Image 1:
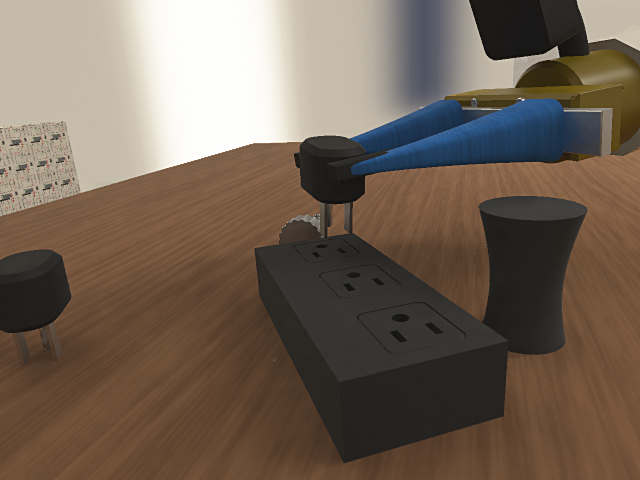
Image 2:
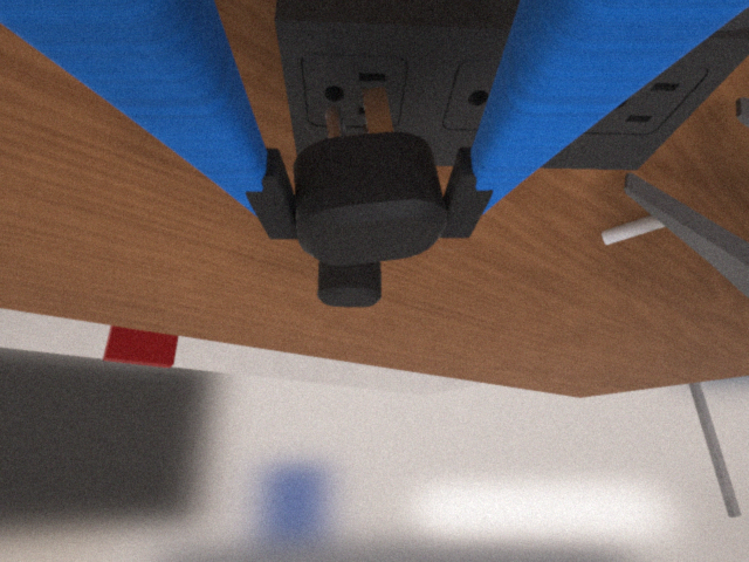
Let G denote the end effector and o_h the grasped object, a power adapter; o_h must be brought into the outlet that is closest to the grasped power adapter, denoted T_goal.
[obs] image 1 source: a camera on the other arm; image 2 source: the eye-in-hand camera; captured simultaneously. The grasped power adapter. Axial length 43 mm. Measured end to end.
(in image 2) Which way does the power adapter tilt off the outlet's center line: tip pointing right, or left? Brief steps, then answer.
Tip at (355, 109)
30 mm back along its center line: (368, 198)
If it were straight, that would be at (354, 199)
The difference has a component of 13.1 px right
At about 3.97 px/mm, that's 13.1 / 3.97 = 3.3 mm
Its tail end leans asin(3.3 / 30) = 6° that way, so its tip points left
So: left

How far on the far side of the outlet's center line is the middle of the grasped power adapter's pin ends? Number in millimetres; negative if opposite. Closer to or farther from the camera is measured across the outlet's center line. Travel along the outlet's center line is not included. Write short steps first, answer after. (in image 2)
Image 2: tip at (355, 109), outlet at (354, 94)
Image 1: tip at (332, 229), outlet at (325, 249)
Let g be the gap along the axis, d the offset away from image 2's camera, and s the offset to the right in image 2
s ≈ 0.2 mm
In image 2 it looks 3.8 mm out along the axis: 0.69 g + 0.73 d = 3.8
In image 1 it looks 9.5 mm out along the axis: 0.95 g - 0.1 d - 0.31 s = 9.5
Solving: g = 9.7 mm, d = -3.9 mm
So: -3.9

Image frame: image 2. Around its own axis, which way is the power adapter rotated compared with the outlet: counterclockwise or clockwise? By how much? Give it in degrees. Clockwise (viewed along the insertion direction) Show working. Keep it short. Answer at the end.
Across its tip, its midline runs from (325, 112) to (383, 106)
Matched to the outlet, that would run from (325, 110) to (383, 107)
So it's rolled about 3° counterclockwise
So: counterclockwise, 3°

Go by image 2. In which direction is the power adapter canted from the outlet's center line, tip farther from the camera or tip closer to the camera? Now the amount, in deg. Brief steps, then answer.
Tip at (355, 109)
30 mm back along its center line: (368, 198)
If it were straight, that would be at (354, 199)
The difference has a component of 1.1 px closer to the camera
At about 2.27 px/mm, that's 1.1 / 2.27 = 0.5 mm
Its tail end leans asin(0.5 / 30) = 1° that way, so its tip points farther from the camera
So: farther, 1°

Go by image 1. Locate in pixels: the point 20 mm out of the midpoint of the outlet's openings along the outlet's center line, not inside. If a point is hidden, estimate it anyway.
(323, 210)

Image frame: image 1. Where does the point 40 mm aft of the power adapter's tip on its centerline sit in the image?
(331, 148)

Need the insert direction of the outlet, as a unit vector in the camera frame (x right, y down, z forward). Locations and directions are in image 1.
[0.06, 0.95, 0.30]

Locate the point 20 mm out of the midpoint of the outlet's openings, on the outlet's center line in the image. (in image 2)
(354, 148)

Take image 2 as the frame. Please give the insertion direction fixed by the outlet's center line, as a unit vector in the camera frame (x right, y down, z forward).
[-0.02, -0.92, 0.40]

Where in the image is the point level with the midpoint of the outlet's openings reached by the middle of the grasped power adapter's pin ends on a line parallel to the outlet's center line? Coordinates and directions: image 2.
(355, 83)

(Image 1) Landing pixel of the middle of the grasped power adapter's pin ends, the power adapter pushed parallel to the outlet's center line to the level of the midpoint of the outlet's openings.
(333, 248)
